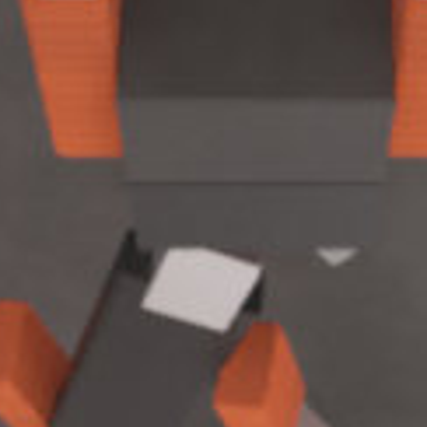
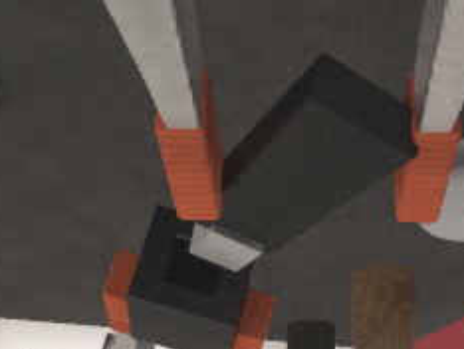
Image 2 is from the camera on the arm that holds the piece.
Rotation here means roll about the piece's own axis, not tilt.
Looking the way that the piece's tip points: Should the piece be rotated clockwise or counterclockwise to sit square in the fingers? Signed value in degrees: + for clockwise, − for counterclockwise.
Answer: -11
